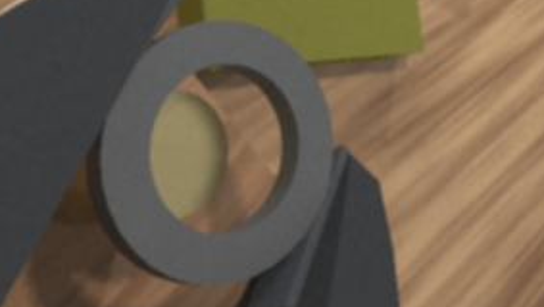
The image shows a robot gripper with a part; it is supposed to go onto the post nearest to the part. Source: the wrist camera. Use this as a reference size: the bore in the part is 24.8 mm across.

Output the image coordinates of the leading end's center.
[212, 149]
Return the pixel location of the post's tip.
[171, 153]
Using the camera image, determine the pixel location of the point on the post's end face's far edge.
[228, 145]
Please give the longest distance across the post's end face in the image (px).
132
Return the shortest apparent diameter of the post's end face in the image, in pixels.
118
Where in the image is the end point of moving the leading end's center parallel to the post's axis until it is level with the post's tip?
[185, 153]
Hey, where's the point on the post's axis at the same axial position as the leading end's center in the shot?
[197, 149]
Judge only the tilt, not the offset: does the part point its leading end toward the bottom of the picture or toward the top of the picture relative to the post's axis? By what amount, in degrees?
0 deg
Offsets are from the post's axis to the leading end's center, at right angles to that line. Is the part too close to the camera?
No.
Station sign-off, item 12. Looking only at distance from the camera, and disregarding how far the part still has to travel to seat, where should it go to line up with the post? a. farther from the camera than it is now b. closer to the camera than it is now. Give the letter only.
b
